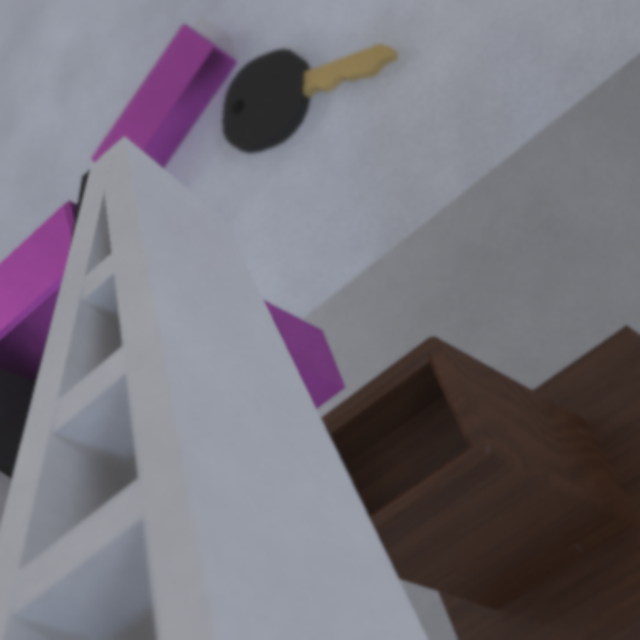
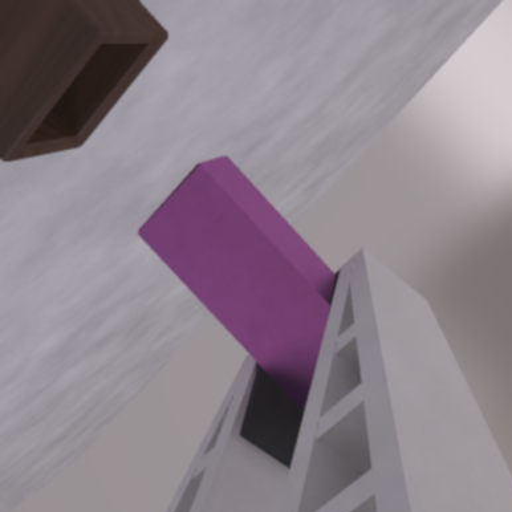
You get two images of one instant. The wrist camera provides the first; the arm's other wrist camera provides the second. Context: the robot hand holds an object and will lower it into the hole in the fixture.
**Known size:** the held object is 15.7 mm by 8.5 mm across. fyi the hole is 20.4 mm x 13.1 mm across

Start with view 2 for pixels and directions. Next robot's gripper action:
It's lined up and straight, so guide it straight in.
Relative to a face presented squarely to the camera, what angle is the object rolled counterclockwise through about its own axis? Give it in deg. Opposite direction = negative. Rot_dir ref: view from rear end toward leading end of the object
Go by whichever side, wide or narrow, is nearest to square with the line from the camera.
+29
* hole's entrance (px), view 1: (382, 445)
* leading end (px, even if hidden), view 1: (286, 397)
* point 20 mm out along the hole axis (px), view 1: (281, 402)
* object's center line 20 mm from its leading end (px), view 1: (168, 344)
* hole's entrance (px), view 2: (89, 97)
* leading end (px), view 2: (180, 192)
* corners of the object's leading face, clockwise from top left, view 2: (197, 163), (222, 156), (165, 218), (138, 229)
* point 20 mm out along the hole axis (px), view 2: (183, 198)
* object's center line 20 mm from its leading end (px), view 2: (271, 290)
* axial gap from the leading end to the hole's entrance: 18.8 mm
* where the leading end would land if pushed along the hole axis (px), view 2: (93, 97)
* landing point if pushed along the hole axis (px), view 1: (380, 438)
